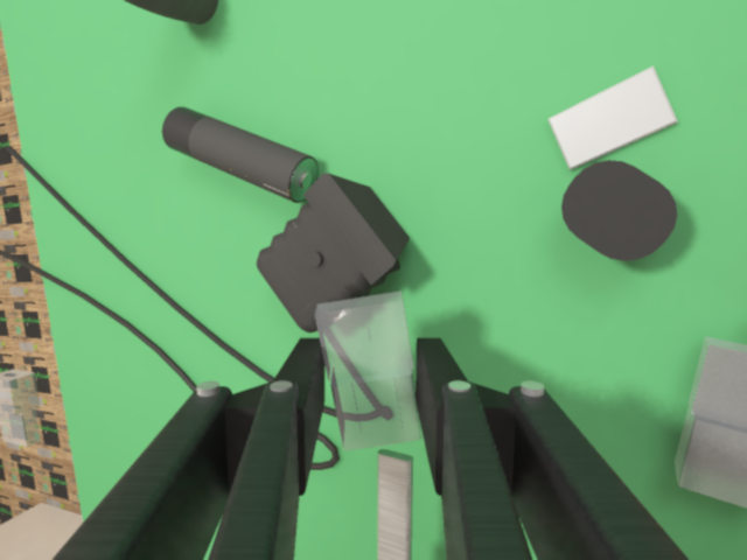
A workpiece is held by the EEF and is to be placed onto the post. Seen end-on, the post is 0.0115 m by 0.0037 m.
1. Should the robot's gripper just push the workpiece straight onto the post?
No. Tilt the workpiece's back end 9° right and 6° away from the camera, pivoting on its leading end. Roll it 27° clockwise, as seen from its back end. Shift the workpiece 4.0 mm right and 1.9 mm away from the camera. Then push it straight on.

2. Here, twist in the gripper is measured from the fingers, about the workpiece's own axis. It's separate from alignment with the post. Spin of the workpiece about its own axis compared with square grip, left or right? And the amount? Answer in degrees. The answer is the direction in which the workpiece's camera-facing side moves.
0°
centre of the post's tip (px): (395, 455)
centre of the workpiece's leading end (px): (382, 431)
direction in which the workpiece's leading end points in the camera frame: [0.16, 0.95, 0.26]
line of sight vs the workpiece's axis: 57°
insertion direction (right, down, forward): [0.00, 0.99, 0.17]
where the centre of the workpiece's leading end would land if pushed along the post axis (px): (382, 458)
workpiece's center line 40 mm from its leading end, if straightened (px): (382, 300)
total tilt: 11°
